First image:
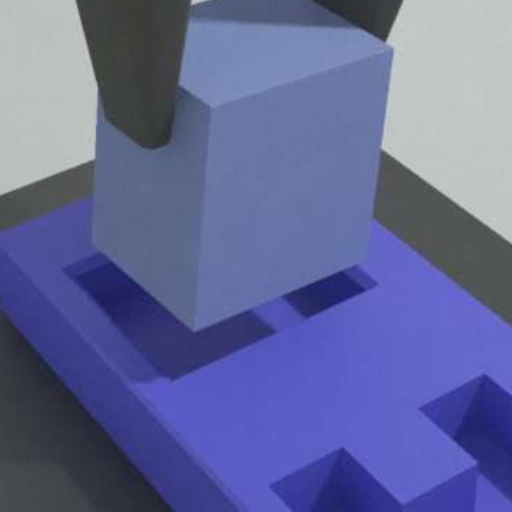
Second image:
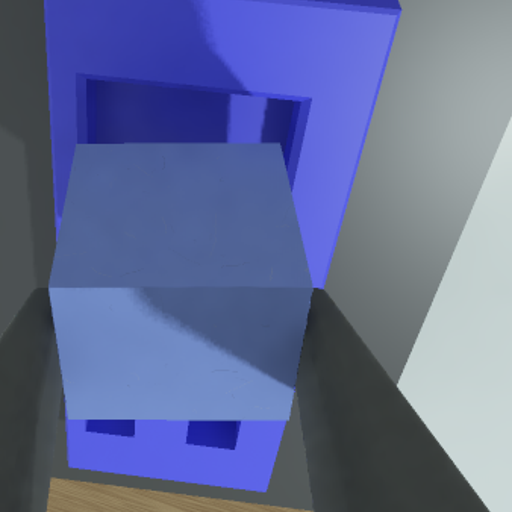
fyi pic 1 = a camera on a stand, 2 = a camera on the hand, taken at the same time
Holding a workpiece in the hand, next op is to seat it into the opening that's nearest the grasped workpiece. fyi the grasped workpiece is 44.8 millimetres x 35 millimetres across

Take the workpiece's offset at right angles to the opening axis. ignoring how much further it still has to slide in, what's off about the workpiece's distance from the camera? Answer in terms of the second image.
it's too far

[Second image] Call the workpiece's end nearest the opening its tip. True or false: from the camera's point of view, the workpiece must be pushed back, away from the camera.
False

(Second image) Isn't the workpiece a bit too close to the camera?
No

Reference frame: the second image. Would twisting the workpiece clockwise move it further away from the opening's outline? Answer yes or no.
No

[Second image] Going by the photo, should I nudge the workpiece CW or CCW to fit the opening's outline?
Nudge it 4° CW.

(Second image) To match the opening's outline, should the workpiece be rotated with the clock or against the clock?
with

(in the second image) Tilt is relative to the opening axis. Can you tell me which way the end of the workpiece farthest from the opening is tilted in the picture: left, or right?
Right

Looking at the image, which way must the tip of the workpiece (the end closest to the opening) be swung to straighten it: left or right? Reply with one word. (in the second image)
right

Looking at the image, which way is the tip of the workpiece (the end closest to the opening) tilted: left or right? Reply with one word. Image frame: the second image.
left
